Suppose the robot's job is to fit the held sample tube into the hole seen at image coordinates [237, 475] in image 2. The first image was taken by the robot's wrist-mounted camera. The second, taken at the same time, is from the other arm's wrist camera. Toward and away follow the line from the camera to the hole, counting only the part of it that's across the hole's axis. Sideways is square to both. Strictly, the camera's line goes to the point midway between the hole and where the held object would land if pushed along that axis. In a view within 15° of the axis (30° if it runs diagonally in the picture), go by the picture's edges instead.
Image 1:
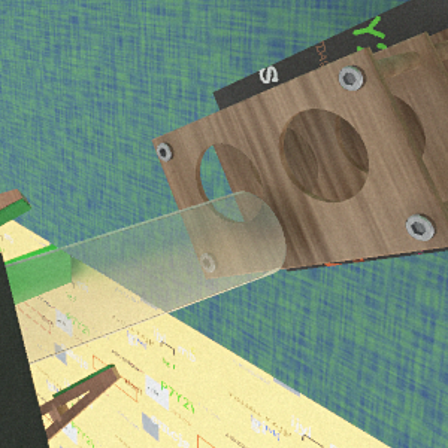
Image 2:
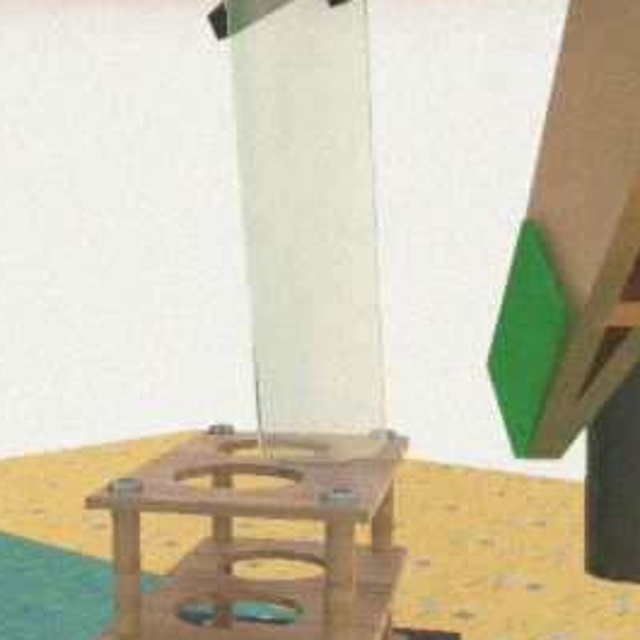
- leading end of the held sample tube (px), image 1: (255, 231)
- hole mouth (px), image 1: (227, 183)
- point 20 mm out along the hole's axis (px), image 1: (180, 201)
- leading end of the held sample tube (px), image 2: (322, 448)
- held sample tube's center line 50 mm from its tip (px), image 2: (306, 181)
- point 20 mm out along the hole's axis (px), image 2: (237, 369)
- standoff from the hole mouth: 4.5 mm
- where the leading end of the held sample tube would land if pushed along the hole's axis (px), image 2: (322, 471)
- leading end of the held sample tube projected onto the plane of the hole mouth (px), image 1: (266, 227)

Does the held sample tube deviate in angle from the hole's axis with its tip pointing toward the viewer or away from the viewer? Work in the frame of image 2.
away

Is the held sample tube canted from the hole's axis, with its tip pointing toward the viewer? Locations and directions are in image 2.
no

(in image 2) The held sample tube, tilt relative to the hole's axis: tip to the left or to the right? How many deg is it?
right, 3.8°

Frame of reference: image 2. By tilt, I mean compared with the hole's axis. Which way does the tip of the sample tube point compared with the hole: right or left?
Right

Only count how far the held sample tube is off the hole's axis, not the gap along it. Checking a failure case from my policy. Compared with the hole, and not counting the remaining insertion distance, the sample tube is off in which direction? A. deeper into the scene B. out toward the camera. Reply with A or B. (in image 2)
A

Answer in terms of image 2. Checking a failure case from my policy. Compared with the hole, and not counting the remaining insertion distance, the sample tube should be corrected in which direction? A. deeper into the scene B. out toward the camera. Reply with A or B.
B
